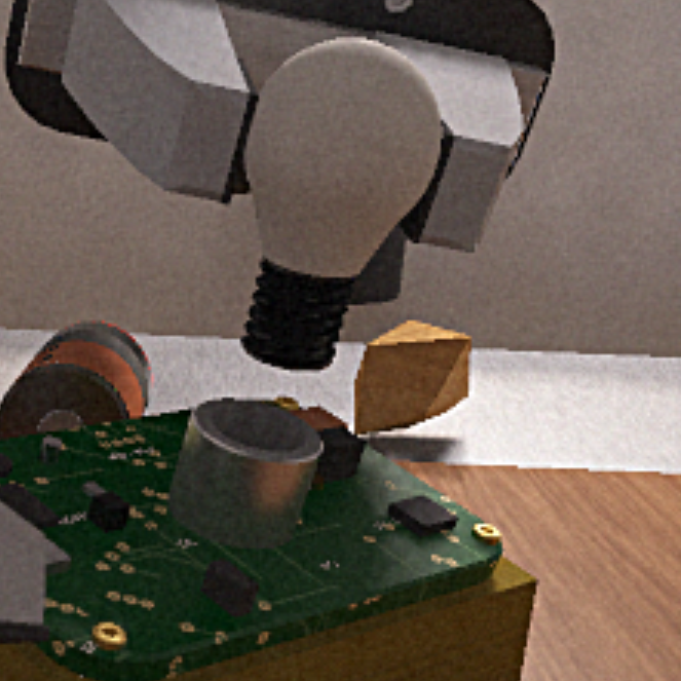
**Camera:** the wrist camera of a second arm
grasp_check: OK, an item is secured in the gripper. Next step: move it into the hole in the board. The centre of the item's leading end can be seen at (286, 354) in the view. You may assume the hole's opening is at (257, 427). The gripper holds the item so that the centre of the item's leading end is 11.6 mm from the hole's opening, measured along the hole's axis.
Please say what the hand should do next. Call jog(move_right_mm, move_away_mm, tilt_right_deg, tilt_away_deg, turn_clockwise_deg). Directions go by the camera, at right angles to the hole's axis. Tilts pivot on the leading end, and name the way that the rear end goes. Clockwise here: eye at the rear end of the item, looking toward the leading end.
jog(-0.7, -1.3, 3, -1, 0)
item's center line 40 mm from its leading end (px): (361, 64)
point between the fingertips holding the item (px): (336, 170)
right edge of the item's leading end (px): (331, 364)
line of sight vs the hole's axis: 67°
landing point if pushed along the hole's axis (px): (263, 425)
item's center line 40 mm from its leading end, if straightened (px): (376, 69)
